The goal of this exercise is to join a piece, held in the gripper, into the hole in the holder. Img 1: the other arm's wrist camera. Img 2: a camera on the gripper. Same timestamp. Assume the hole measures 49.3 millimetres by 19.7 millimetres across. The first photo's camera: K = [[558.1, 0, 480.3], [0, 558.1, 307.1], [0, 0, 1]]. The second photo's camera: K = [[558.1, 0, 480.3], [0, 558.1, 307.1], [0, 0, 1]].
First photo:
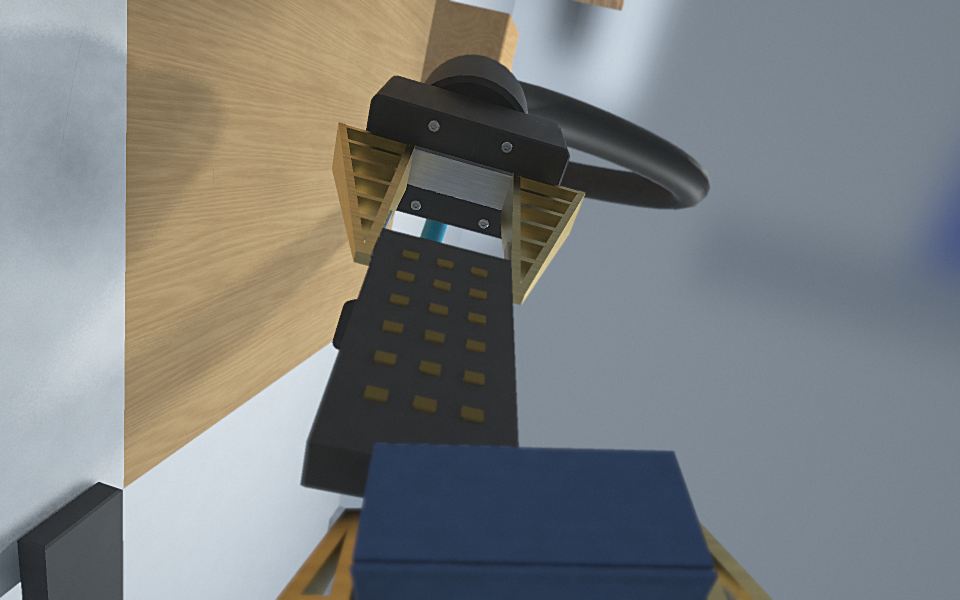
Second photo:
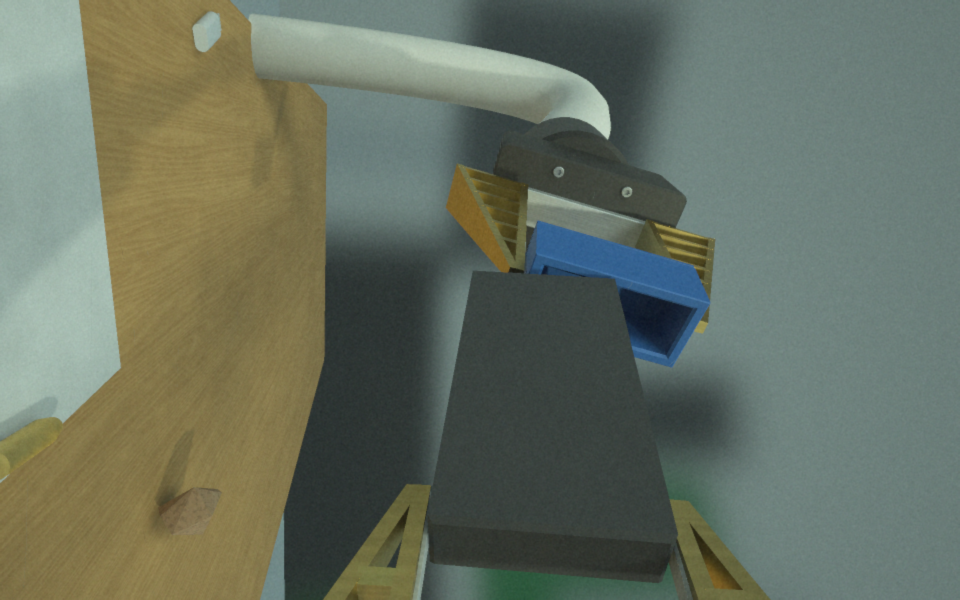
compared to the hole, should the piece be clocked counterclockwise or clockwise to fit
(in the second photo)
clockwise
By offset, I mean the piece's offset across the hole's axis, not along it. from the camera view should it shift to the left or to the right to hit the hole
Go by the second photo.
to the right
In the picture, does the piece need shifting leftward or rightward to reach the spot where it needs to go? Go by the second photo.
It needs shifting rightward.
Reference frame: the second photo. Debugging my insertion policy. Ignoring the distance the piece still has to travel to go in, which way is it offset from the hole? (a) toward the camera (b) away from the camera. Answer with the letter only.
a
